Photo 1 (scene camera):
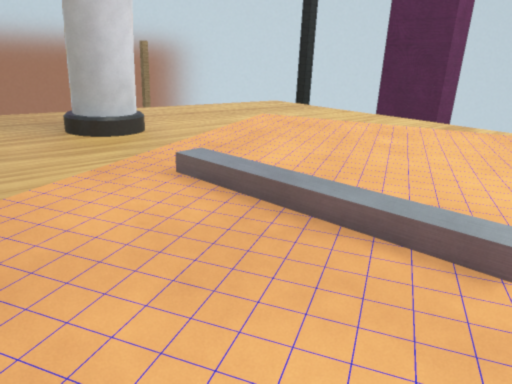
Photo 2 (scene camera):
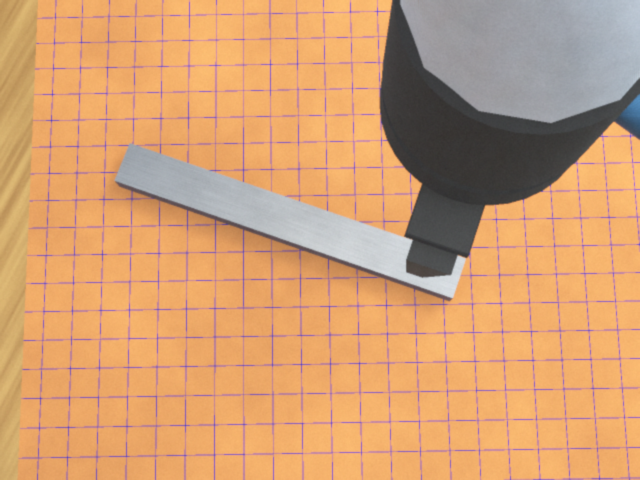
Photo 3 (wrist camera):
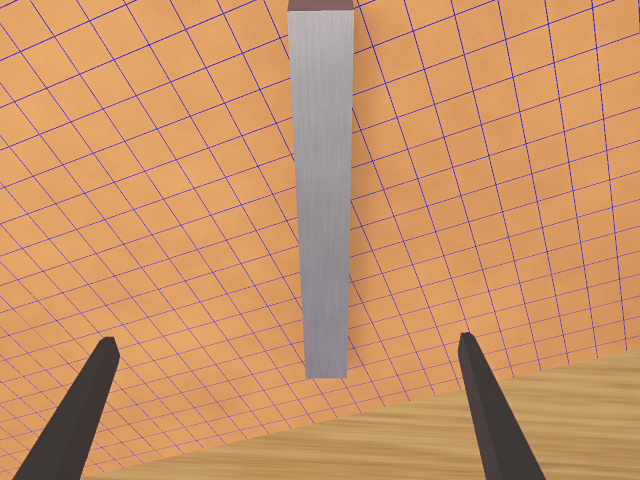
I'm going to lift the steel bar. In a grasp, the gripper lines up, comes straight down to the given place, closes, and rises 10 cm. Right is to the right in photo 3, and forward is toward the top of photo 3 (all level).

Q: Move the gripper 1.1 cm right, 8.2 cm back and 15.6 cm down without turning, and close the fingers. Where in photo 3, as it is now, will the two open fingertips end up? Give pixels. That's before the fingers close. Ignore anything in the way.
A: [251, 228] and [401, 225]

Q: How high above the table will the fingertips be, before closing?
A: 0.7 cm

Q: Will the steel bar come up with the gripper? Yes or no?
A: Yes

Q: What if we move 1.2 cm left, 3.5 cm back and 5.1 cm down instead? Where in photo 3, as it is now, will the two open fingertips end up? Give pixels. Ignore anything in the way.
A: [144, 301] and [379, 298]

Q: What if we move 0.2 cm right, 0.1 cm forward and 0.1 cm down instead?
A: [127, 338] and [467, 334]
